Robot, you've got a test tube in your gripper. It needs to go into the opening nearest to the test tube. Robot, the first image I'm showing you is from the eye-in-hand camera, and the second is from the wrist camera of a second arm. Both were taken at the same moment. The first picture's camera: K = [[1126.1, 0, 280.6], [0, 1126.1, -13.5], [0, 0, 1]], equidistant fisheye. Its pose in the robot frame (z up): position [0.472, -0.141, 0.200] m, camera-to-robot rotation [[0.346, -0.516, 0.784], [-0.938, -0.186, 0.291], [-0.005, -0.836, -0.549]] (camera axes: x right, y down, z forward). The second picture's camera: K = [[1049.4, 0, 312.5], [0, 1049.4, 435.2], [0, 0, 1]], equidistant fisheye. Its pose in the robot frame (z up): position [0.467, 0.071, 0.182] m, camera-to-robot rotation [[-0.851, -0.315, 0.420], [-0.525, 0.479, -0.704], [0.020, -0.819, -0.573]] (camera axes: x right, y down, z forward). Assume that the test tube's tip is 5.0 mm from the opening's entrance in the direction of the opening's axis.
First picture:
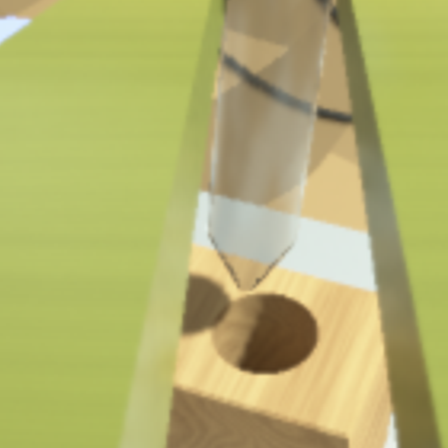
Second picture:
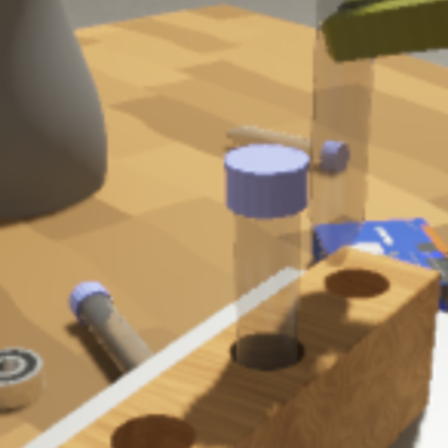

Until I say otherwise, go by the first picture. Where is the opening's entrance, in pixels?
(264,332)
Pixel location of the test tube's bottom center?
(246,283)
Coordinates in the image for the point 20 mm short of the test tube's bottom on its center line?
(258,174)
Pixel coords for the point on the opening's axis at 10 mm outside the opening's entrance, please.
(263,283)
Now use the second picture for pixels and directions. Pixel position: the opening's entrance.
(356,283)
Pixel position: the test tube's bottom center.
(334,264)
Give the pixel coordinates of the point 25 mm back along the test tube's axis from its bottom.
(339,148)
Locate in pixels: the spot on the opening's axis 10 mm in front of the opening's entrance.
(358,240)
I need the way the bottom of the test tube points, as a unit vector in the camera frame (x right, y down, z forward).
[-0.04, 0.87, 0.49]
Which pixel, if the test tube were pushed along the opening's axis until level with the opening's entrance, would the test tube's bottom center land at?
(333,286)
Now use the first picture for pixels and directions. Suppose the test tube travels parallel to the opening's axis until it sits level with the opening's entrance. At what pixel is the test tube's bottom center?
(247,307)
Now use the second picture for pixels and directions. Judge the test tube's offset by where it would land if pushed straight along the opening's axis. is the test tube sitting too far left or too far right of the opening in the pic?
too far left
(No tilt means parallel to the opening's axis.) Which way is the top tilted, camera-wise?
Away from the camera.
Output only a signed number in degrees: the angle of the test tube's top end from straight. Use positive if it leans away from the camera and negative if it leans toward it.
6
